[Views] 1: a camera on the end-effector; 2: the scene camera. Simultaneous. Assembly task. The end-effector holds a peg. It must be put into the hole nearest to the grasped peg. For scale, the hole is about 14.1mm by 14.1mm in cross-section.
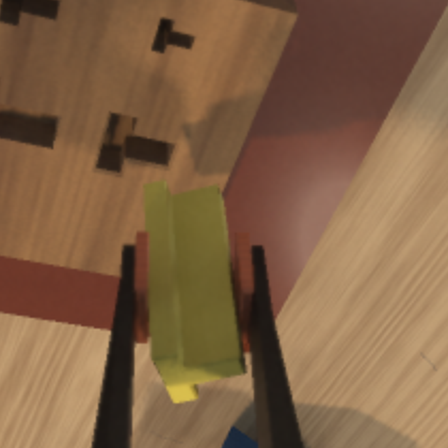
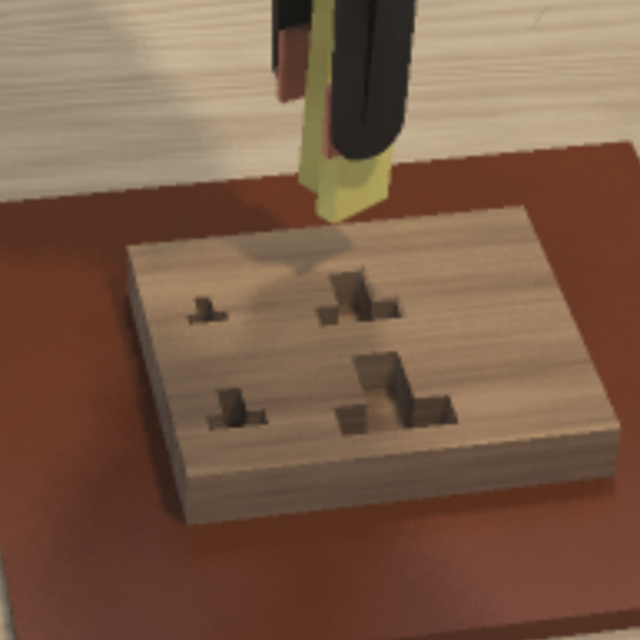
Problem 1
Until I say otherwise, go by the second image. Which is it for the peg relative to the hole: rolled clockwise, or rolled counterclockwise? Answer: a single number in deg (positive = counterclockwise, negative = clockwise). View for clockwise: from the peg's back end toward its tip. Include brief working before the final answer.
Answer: Across its tip, its midline runs from [309, 180] to [358, 211]
Matched to the hole, that would run from [326, 176] to [341, 216]
So it's rolled about 32° counterclockwise
=> 32
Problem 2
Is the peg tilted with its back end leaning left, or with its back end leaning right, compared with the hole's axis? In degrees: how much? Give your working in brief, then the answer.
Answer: Tip at [333, 195]
10 mm back along its center line: [338, 147]
If it were straight, that would be at [336, 148]
The difference has a component of 2.1 px right
At about 5.87 px/mm, that's 2.1 / 5.87 = 0.4 mm
Its back end leans asin(0.4 / 10) = 2° that way, so its tip points left
=> right, 2 degrees
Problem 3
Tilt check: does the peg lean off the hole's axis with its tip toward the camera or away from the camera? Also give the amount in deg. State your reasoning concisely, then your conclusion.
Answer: If it were straight, the peg would be seen about 53° from end-on
It's seen about 56° from end-on
Its back end leans 56 - 53 = 3° away from the camera, so its tip points toward the camera
=> toward, 3 degrees
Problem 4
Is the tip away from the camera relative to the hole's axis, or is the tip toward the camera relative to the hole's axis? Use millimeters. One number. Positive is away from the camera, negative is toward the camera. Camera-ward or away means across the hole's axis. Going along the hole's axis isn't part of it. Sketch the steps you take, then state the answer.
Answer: The second image: tip at [333, 195], hole at [353, 294]
The first image: tip at [186, 199], hole at [137, 150]
Let g be the gap along the axis, d the offset away from the second image's camera, and s the offset to the right in the second image
s ≈ -4.4 mm
In the second image it looks 16.7 mm out along the axis: 0.78 g + 0.62 d = 16.7
In the first image it looks 9.1 mm across the axis (right is positive): 0.87 d - 0.49 s = 9.1
Solving: g = 15.1 mm, d = 8.0 mm
=> 8.0
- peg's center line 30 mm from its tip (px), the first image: [198, 326]
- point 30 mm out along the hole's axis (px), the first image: [138, 255]
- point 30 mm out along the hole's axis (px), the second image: [362, 153]
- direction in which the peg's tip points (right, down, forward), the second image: [-0.05, 0.77, 0.63]
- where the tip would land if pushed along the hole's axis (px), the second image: [329, 264]
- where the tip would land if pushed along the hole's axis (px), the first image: [183, 150]
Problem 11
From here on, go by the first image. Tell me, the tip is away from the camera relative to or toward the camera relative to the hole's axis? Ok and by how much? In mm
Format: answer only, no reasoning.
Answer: away, 0.4 mm
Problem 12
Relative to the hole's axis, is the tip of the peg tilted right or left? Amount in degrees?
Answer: left, 1 degree
